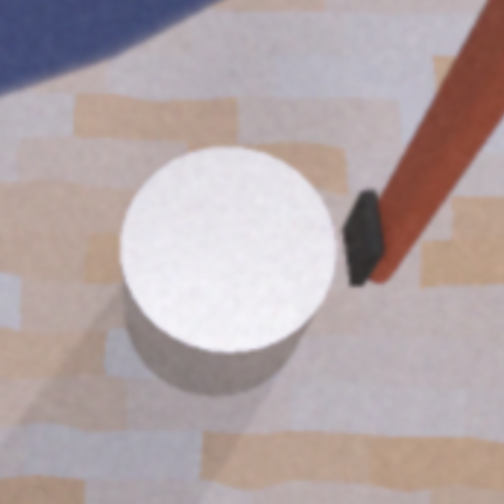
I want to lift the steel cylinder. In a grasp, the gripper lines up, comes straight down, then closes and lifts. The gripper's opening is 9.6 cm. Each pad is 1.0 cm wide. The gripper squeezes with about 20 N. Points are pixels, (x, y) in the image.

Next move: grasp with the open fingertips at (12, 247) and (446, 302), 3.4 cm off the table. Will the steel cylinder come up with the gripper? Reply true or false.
true
